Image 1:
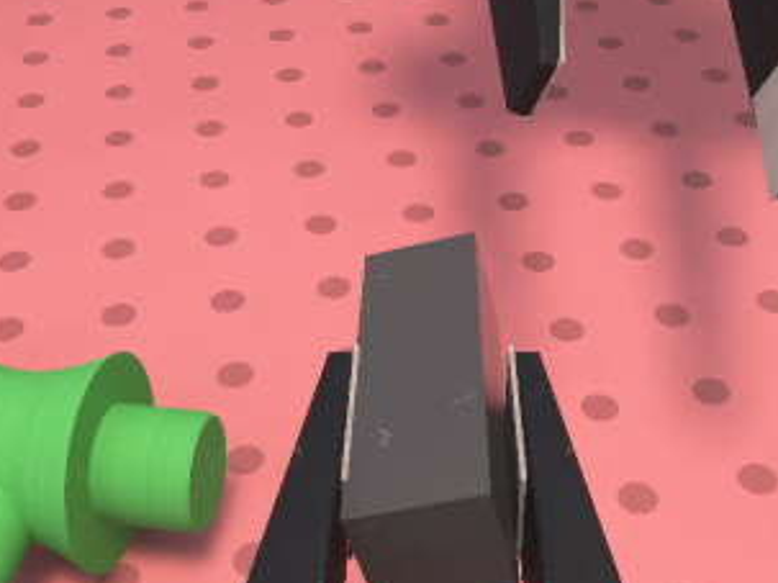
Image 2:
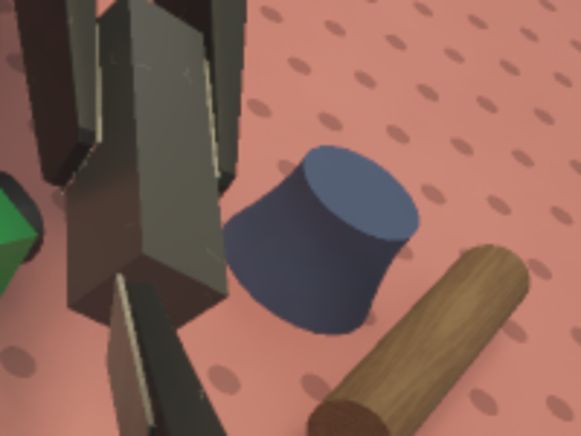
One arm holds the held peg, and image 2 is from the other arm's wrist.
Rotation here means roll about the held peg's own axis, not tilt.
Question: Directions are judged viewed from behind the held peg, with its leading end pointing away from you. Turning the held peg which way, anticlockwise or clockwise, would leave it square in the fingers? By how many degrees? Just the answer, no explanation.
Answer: 14 deg clockwise
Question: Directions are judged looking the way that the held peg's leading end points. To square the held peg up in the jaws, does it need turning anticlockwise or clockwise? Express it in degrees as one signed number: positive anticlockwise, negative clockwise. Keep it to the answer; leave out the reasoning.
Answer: -14
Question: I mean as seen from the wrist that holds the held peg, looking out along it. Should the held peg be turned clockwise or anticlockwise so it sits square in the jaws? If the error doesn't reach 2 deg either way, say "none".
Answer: clockwise
